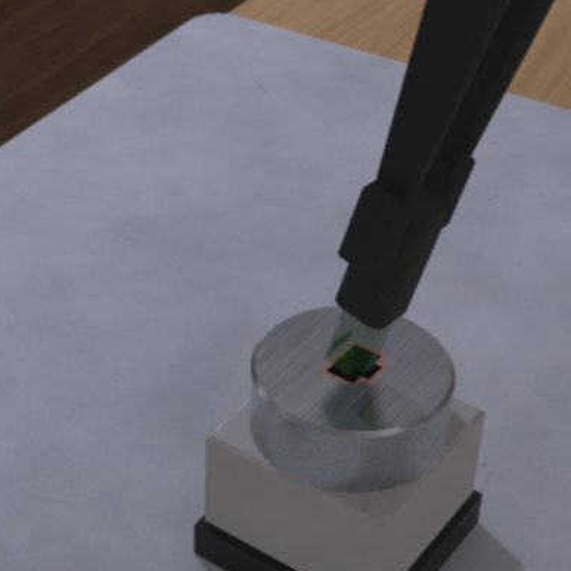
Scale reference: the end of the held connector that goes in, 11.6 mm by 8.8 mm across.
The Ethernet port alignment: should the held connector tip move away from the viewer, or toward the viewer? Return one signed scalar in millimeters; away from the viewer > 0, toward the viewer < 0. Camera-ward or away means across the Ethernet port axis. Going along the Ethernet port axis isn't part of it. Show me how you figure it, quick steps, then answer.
Tip at (349, 356), Ethernet port at (354, 363)
Gap along the axis ≈ 5.5 mm
Pushed straight in, it lands at (348, 375)
Its miss has a component of 12.0 px toward the viewer
Scale that way ≈ 2.79 px/mm
Offset = 12.0 / 2.79 = 4.3 mm
So: 4.3
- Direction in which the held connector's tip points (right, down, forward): [-0.28, 0.76, 0.58]
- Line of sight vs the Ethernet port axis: 51°
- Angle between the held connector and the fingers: 0°
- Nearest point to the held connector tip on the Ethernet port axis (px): (355, 344)
